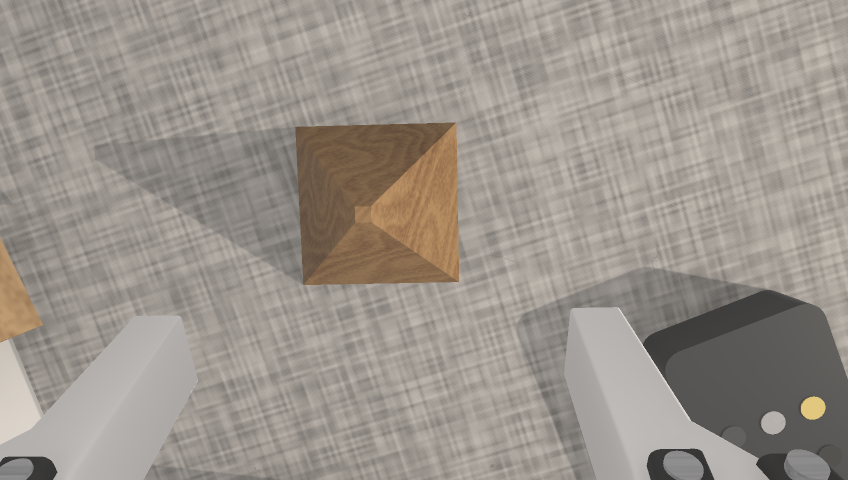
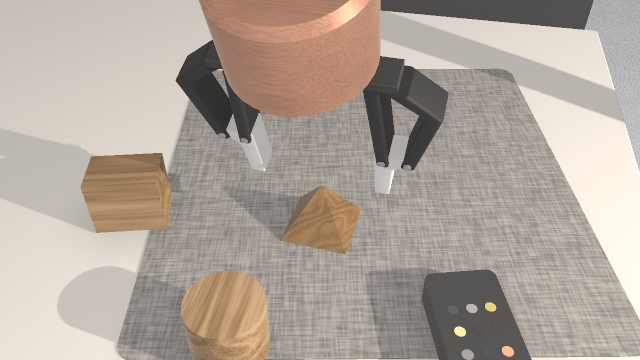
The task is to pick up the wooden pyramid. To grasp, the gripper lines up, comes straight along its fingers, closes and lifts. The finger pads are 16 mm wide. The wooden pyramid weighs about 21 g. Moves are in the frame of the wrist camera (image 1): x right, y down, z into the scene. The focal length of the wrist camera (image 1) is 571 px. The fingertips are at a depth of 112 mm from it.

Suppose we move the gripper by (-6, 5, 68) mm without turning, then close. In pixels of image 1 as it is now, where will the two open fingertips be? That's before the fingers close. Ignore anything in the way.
(260, 322) and (494, 318)

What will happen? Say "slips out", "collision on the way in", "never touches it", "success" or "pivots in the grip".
never touches it

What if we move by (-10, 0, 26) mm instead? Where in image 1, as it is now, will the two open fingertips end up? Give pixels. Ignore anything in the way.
(190, 329) and (496, 323)

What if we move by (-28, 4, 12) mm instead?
(83, 356) and (422, 351)

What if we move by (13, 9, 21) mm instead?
(281, 372) and (600, 367)

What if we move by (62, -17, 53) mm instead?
(478, 257) and (737, 252)

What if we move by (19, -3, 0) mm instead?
(287, 336) and (665, 329)

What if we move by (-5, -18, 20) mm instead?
(205, 253) and (524, 246)

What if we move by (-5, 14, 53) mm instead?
(245, 362) and (502, 358)
